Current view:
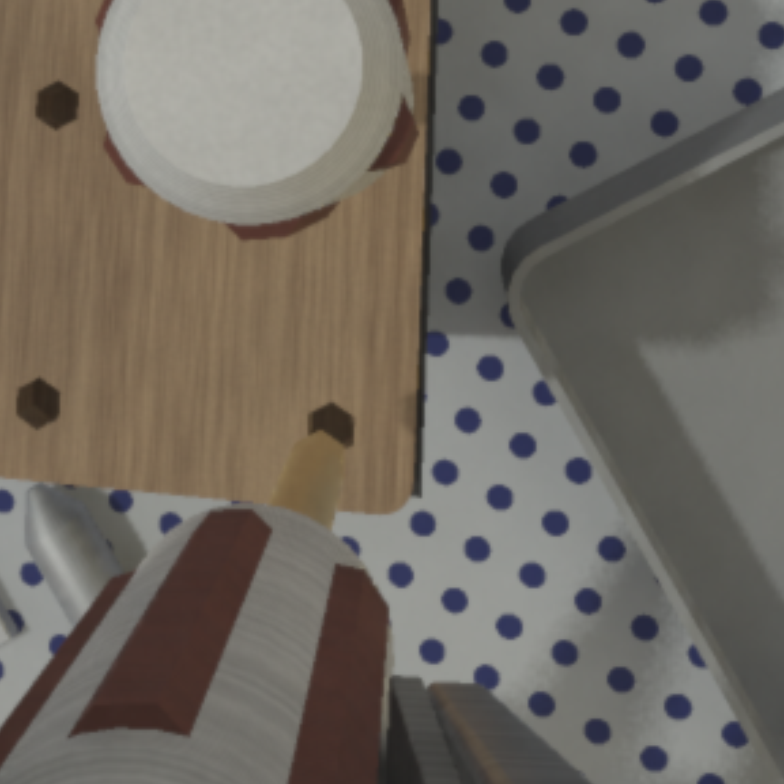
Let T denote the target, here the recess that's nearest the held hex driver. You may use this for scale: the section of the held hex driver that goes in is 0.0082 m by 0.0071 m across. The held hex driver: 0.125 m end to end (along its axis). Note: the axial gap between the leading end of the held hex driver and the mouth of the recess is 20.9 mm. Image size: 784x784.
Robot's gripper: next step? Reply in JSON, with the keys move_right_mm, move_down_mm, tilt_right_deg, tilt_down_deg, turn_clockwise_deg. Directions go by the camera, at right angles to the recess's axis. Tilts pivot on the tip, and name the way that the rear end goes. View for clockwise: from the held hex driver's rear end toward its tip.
{"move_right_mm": 0.0, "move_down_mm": 0.0, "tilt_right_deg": 0, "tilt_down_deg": 0, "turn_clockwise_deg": 0}
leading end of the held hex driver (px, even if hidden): (319, 457)
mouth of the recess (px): (330, 429)
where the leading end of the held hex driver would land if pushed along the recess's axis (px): (330, 429)
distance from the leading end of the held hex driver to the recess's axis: 0.0 mm
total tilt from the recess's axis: 1 deg
